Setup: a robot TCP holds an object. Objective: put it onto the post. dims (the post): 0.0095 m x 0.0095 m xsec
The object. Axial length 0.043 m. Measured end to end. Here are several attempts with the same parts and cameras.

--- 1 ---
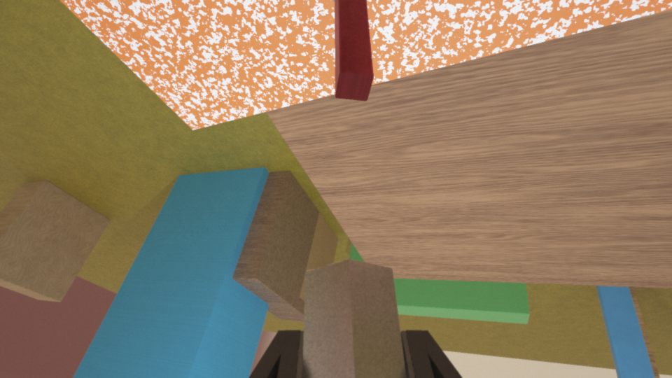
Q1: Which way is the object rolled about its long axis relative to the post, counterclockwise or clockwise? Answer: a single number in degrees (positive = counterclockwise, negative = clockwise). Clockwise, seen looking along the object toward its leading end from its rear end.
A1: +9
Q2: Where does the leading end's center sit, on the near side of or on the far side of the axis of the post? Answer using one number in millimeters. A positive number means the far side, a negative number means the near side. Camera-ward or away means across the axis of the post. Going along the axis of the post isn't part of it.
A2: +12
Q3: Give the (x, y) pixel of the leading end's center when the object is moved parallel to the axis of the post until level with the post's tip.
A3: (344, 118)

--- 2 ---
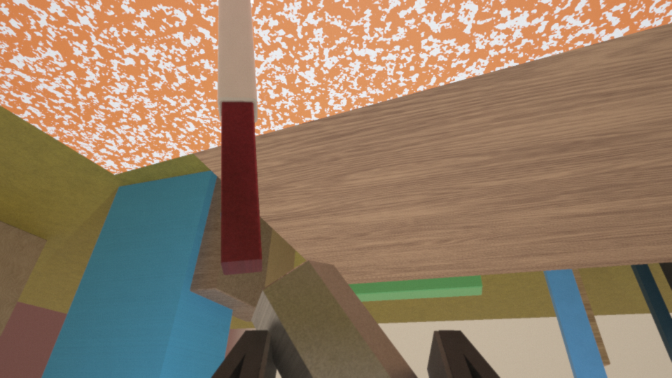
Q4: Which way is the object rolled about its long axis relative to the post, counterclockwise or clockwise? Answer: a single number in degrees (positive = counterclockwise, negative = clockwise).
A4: -17
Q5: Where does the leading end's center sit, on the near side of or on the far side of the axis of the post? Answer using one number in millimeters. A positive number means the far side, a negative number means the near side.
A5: -5
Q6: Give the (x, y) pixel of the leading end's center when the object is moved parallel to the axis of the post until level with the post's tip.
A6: (290, 255)

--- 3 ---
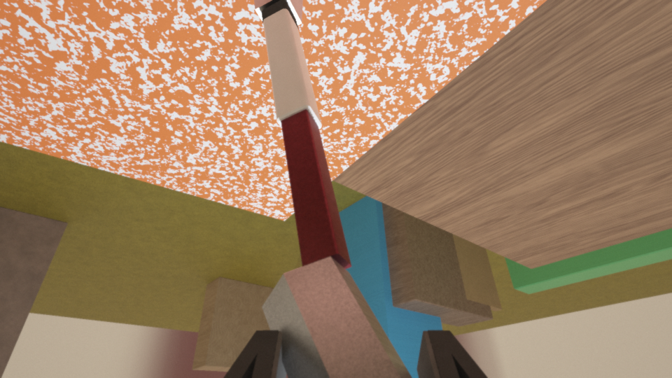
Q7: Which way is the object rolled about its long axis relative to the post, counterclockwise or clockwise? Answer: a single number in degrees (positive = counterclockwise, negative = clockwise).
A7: +1
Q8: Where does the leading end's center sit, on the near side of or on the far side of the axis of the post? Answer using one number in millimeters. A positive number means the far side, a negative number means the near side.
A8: 0
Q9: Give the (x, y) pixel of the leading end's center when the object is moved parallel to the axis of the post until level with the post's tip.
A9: (304, 271)
